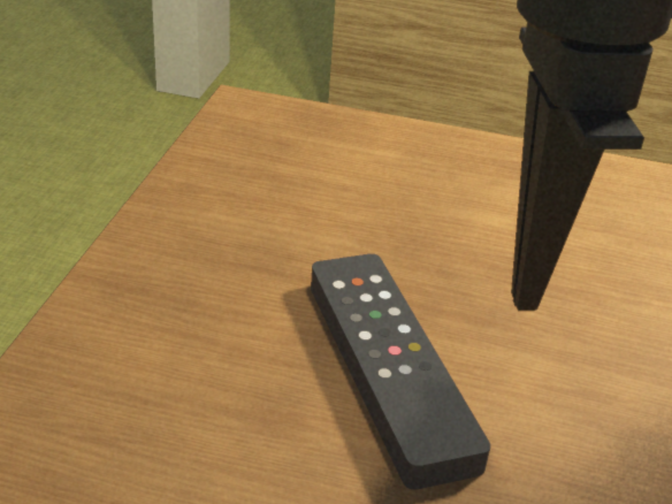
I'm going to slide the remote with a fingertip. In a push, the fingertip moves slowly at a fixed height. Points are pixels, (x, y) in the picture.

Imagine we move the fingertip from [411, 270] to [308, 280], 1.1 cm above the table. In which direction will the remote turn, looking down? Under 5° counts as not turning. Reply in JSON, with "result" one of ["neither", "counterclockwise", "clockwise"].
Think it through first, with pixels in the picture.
In the picture, it goes mostly left.
The center of mass is at [390, 357].
The push's line passes above the center of mass.
Pushing left, above the center of mass, turns it counterclockwise.
Answer: {"result": "counterclockwise"}
